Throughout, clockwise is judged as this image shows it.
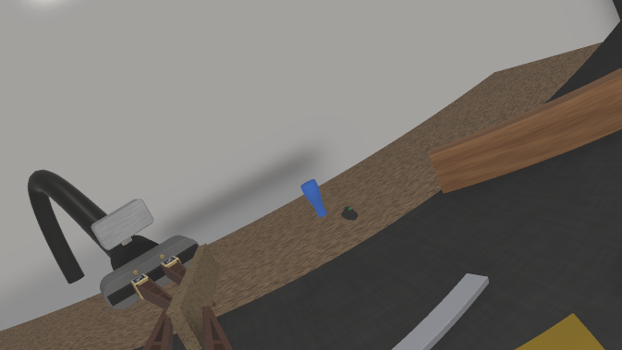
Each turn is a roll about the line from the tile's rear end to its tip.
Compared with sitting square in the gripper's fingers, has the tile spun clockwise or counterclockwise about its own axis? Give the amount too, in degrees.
26 degrees counterclockwise
